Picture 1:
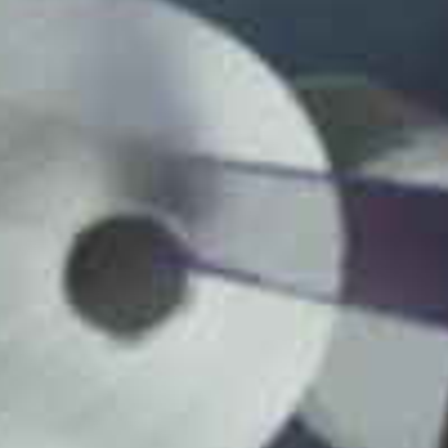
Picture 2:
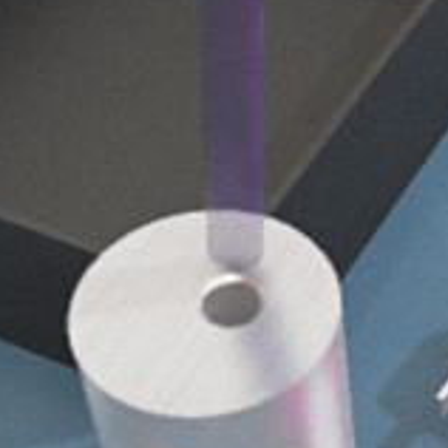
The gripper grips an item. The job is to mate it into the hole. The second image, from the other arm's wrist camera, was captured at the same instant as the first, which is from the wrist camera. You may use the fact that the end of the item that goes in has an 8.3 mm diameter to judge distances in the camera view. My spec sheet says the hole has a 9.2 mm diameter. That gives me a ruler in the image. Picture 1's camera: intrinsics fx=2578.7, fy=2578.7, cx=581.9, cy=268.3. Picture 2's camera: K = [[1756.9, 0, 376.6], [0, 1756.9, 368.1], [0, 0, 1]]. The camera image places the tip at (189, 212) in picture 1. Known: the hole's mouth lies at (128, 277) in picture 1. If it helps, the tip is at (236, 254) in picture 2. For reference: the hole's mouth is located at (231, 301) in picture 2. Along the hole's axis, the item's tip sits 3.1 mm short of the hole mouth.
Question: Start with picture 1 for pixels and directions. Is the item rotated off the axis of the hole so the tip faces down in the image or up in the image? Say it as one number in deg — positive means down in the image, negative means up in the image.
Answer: 7
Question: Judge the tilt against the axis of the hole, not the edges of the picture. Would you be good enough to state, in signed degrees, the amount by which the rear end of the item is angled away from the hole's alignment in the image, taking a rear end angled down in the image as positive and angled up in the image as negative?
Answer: -7°
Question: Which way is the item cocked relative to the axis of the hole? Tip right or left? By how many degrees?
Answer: Left, 9 deg
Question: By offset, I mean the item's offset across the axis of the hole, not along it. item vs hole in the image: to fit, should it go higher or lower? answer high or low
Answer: low
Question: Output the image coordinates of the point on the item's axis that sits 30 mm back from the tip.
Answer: (392, 249)
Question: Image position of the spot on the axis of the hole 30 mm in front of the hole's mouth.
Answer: (246, 391)
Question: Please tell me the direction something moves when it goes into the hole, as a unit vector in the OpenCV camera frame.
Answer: [-0.39, -0.23, 0.89]
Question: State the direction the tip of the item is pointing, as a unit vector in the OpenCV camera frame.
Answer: [-0.53, -0.09, 0.84]
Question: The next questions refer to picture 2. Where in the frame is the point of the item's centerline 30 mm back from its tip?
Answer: (231, 77)
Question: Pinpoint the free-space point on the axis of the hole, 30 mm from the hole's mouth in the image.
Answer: (205, 152)
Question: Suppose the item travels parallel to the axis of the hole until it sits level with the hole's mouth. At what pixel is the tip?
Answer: (238, 269)
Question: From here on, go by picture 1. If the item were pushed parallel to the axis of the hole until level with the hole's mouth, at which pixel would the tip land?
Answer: (178, 203)
